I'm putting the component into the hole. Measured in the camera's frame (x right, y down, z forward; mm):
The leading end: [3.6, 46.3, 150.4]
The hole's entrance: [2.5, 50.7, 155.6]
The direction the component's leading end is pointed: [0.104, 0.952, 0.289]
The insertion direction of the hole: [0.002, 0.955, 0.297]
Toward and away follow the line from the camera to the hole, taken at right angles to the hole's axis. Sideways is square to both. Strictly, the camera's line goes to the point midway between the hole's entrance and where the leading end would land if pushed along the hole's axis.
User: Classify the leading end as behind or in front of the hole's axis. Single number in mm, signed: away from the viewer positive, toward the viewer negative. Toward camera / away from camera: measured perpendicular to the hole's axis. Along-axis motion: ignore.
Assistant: -3.7
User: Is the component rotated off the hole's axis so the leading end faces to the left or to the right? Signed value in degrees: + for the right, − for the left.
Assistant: 6
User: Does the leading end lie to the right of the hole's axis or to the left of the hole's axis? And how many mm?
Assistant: 1.2 mm right
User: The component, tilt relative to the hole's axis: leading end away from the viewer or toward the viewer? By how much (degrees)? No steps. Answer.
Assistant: 0°
